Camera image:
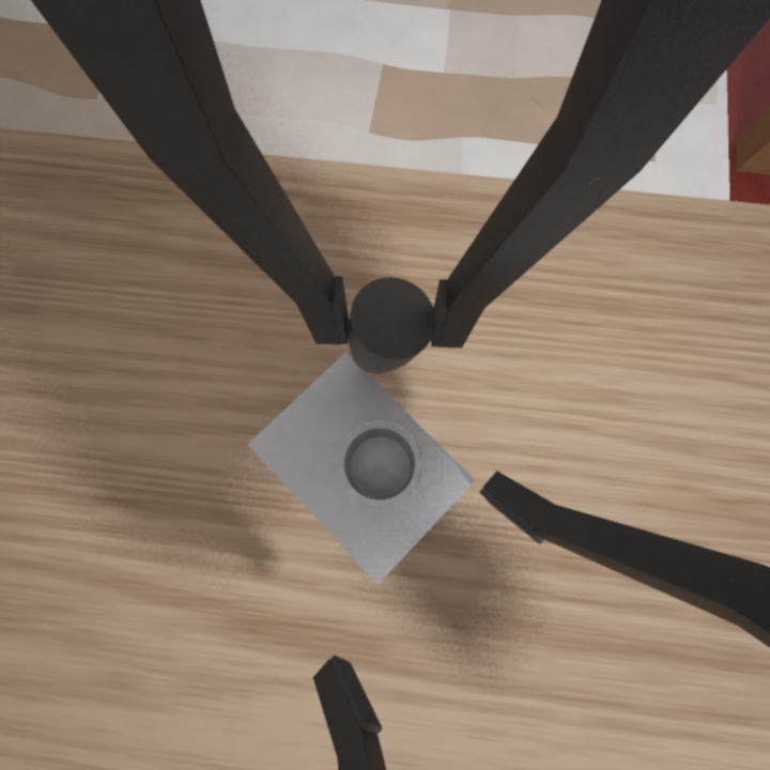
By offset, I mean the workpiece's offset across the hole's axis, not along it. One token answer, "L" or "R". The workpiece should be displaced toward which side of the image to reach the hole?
R

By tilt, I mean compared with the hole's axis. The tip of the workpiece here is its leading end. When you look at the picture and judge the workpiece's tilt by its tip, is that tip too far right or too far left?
The tip is too far left.

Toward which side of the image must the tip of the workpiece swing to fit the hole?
Right

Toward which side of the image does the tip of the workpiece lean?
Left

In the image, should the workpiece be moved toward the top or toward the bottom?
Bottom

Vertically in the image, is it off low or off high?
High
